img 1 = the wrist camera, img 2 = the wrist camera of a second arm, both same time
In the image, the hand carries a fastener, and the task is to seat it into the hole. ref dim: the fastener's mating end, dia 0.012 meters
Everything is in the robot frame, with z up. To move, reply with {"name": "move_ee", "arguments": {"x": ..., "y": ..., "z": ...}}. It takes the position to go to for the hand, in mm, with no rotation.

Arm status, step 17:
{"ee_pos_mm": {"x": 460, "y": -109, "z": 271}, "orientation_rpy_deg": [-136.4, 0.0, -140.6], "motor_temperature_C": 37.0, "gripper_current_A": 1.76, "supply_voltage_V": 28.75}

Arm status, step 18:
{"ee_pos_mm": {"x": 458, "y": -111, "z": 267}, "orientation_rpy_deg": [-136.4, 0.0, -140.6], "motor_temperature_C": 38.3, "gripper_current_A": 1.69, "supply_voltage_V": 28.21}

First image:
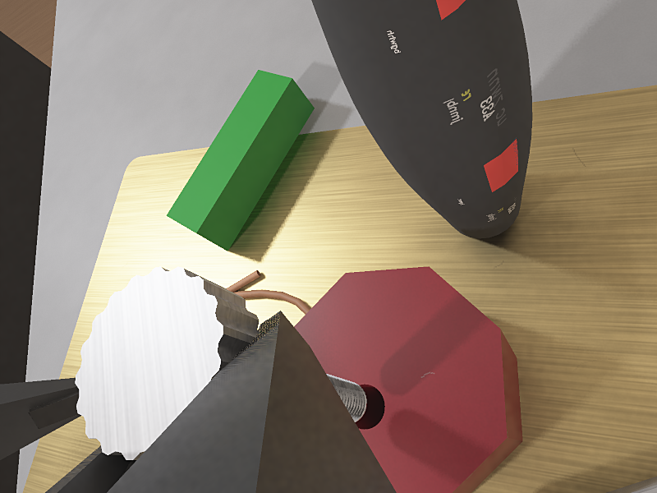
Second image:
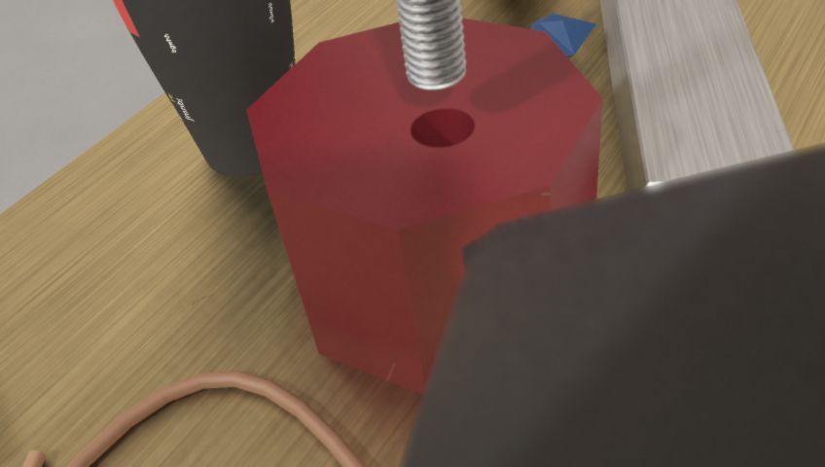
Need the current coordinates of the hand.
{"x": 458, "y": -111, "z": 267}
